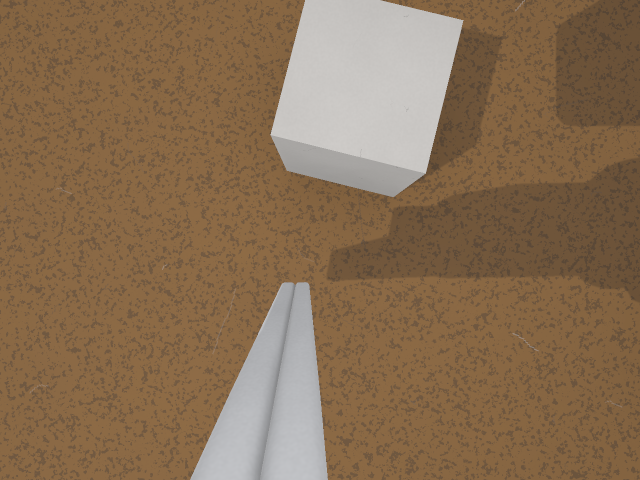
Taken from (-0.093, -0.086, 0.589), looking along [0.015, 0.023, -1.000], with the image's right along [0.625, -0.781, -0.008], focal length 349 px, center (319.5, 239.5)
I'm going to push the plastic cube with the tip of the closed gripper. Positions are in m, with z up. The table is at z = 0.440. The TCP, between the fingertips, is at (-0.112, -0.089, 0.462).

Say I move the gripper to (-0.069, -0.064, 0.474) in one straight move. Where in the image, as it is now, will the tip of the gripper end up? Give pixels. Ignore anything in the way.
(315, 151)

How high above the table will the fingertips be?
0.034 m

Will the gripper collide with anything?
Yes

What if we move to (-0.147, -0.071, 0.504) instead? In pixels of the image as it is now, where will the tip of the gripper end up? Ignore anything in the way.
(134, 382)

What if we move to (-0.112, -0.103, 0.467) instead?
(326, 322)

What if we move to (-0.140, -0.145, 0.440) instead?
(361, 424)
